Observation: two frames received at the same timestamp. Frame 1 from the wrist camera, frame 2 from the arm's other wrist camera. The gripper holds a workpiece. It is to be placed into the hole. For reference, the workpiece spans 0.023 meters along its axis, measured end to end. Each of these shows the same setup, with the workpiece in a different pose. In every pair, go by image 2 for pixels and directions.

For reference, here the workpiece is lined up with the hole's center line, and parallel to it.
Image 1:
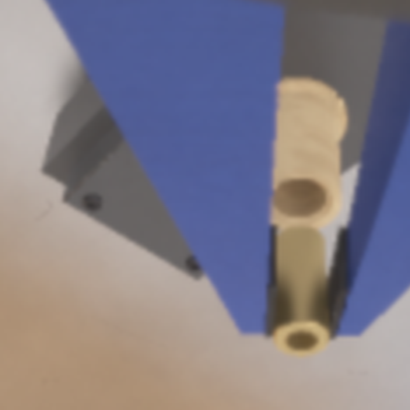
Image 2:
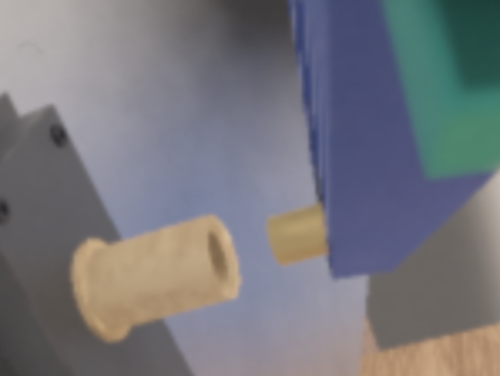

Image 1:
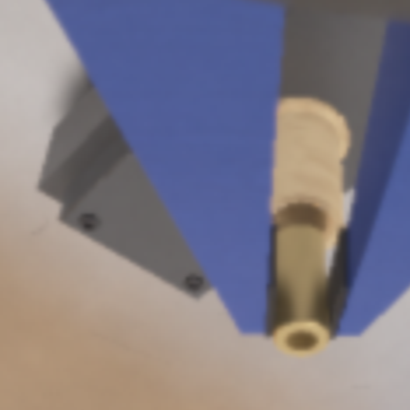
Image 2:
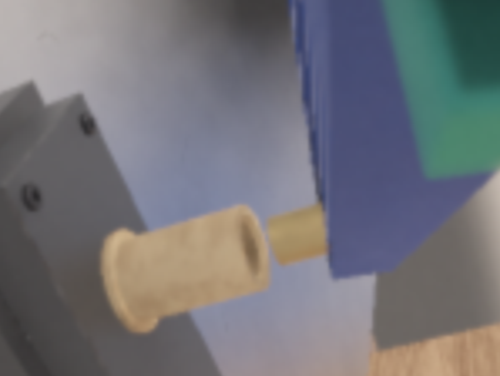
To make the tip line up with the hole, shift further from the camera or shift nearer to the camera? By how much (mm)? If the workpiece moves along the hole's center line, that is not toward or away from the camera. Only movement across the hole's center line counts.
0 mm
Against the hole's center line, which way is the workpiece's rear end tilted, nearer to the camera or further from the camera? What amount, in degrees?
0.1° nearer
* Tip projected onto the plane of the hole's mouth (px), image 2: (254, 247)

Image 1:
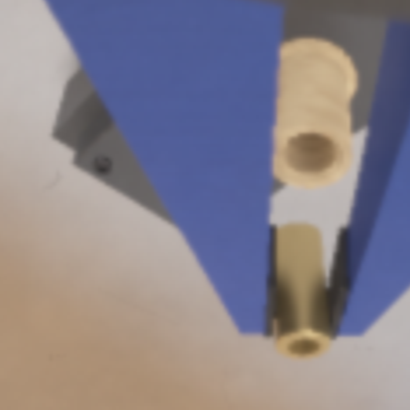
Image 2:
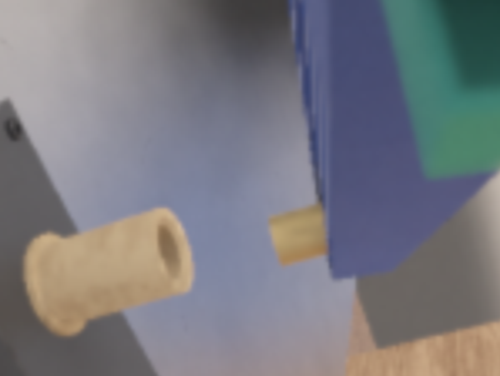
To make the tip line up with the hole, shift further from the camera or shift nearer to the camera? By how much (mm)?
2 mm nearer
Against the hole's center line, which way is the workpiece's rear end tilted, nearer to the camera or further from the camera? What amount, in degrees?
9.2° further
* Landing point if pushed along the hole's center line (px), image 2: (181, 267)
